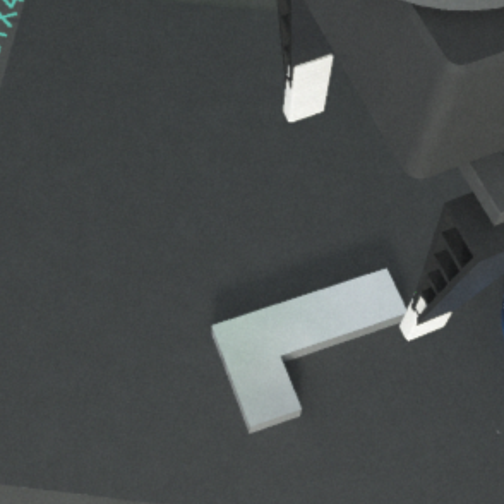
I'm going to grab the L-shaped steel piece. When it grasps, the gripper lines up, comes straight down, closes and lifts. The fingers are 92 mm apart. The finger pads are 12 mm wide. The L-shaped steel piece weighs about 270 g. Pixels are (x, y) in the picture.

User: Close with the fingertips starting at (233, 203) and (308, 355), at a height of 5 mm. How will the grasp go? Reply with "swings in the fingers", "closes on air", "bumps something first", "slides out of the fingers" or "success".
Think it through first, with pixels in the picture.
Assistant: Way in: clear.
The fingers overlap it by 6 mm from their tips.
Width at the pads: 24 mm
Once gripped, the pads press on it head-on.
Weight: about 270 g
Center of mass: (299, 339), 6 mm horizontally from the middle of where it's gripped
The pads can hold that.
Answer: success
